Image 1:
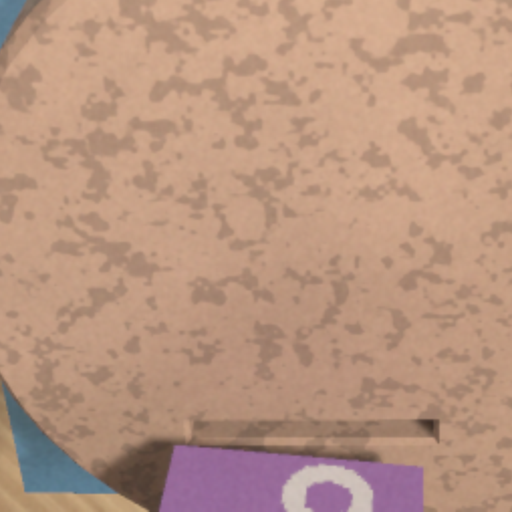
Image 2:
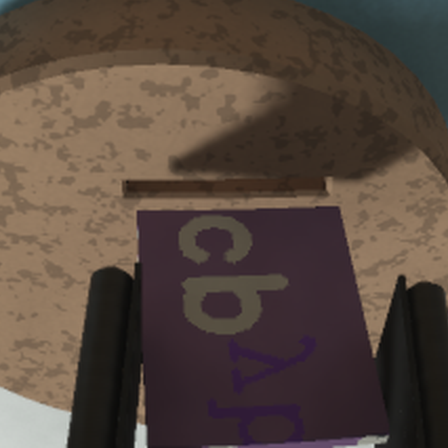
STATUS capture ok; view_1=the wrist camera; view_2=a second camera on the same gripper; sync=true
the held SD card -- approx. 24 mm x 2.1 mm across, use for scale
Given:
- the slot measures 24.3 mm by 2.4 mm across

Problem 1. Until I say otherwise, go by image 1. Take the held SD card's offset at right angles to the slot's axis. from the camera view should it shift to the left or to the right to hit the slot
to the right

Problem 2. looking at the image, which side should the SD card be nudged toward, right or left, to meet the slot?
right

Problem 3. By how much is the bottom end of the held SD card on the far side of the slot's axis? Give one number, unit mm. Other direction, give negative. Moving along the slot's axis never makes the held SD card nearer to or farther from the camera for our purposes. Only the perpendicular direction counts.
0

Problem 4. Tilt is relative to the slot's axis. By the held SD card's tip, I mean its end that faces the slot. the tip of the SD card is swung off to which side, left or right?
right
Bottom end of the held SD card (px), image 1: [297, 462]
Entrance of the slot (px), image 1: [311, 432]
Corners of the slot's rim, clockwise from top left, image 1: [189, 424], [434, 423], [433, 441], [191, 441]
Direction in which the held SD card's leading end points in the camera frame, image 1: [0.11, -0.47, 0.88]
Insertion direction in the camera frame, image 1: [0.05, -0.47, 0.88]
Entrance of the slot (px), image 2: [227, 189]
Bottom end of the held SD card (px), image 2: [238, 213]
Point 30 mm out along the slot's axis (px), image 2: [236, 399]
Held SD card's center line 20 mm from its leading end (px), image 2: [256, 351]
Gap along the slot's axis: 4 mm
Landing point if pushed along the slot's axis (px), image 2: [237, 189]
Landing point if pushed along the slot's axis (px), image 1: [299, 431]
